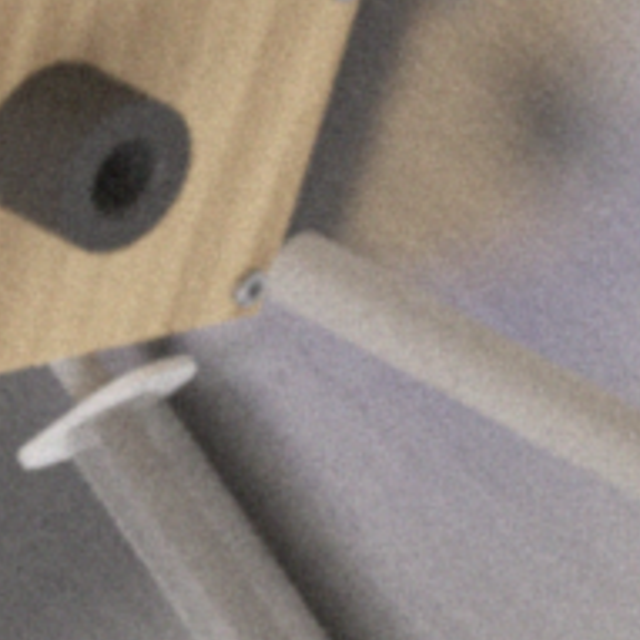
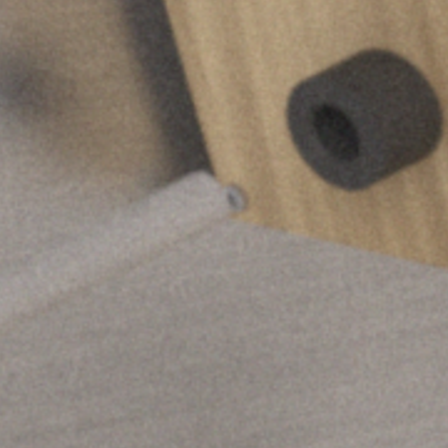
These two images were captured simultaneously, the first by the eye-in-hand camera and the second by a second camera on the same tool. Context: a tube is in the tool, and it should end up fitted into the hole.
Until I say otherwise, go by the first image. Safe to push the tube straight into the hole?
Yes. It's lined up and straight, so slide it straight in.
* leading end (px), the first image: (294, 267)
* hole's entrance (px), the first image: (128, 178)
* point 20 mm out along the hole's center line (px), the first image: (309, 274)
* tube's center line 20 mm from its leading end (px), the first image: (478, 366)
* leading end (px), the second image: (209, 197)
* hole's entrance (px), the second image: (332, 134)
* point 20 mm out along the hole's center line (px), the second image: (197, 202)
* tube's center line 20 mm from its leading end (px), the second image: (72, 266)
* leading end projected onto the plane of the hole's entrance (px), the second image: (333, 135)
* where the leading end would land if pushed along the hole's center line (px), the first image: (127, 178)
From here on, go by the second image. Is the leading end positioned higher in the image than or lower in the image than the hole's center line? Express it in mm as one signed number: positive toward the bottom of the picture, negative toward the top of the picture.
0.1
